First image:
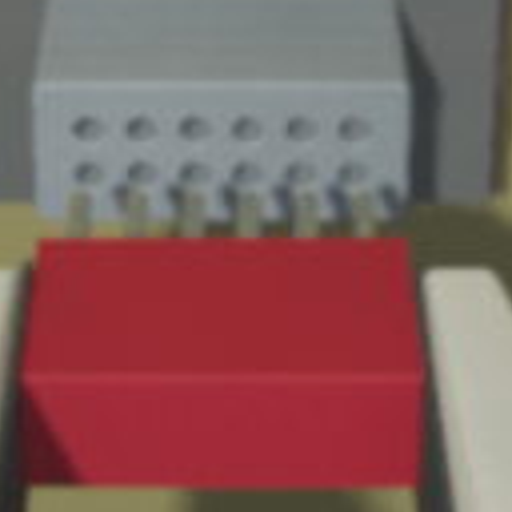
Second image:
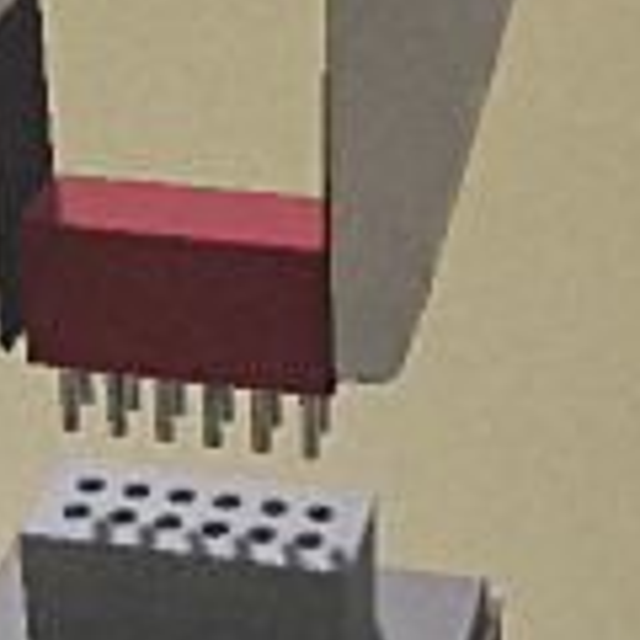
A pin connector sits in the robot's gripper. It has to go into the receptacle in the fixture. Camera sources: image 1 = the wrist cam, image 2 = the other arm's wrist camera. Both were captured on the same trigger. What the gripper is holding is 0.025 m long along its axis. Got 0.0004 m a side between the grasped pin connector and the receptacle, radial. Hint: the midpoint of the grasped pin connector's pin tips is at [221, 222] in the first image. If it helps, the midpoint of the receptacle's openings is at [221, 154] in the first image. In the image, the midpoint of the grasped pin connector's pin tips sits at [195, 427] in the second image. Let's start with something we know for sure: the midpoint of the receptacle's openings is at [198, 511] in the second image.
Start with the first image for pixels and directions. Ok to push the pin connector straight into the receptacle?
Yes. It's lined up and straight, so push it straight in.
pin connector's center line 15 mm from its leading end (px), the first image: [221, 343]
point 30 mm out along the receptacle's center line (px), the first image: [220, 389]
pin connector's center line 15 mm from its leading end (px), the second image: [190, 300]
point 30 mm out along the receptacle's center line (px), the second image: [187, 259]
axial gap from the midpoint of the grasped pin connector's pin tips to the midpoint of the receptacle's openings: 10.3 mm
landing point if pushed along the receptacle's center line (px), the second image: [199, 509]
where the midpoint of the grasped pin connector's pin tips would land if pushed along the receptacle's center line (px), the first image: [221, 151]
